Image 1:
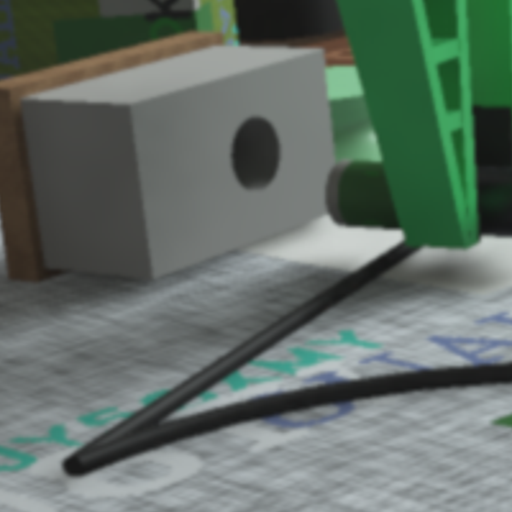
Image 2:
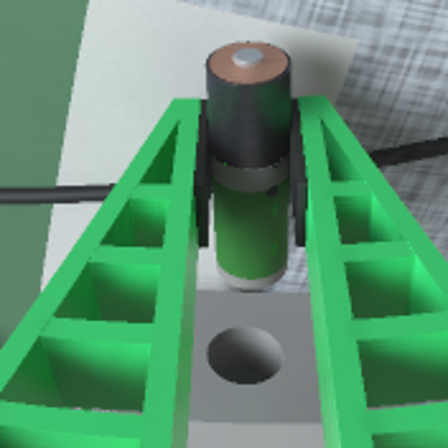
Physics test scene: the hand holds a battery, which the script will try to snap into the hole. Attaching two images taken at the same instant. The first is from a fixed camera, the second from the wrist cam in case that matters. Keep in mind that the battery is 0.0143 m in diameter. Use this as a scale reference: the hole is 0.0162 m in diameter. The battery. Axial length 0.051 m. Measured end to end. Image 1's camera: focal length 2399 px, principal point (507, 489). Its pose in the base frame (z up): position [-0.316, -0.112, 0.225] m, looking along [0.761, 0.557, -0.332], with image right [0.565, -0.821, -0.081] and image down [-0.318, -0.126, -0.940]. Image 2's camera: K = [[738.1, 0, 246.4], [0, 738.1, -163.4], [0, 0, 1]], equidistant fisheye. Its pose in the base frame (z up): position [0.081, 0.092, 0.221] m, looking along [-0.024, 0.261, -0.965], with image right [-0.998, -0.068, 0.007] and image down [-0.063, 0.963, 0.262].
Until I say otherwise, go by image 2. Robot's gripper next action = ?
Tilt the battery's rear end 5.2 degrees right, pivoting on its tip. Shift the battery 0.9 mm right and 7.2 mm towards the camera. Then push it straight in.
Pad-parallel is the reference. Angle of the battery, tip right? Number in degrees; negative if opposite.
0.0
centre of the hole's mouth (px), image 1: (256, 154)
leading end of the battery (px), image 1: (342, 193)
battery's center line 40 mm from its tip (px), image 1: (505, 202)
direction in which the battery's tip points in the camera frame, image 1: [-0.87, -0.11, 0.49]
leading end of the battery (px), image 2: (252, 264)
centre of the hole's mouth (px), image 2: (245, 354)
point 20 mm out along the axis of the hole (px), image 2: (252, 300)
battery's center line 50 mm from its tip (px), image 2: (248, 61)
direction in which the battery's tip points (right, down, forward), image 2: [0.02, 0.97, 0.25]
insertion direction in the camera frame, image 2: [-0.07, 0.96, 0.26]
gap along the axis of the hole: 23.0 mm
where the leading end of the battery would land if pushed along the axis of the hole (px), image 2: (244, 329)
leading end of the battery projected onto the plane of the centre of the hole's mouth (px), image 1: (260, 186)
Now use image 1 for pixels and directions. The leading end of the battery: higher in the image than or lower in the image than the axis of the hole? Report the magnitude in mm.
lower, 7.0 mm
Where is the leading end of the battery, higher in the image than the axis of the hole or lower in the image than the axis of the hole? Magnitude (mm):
lower, 7.0 mm
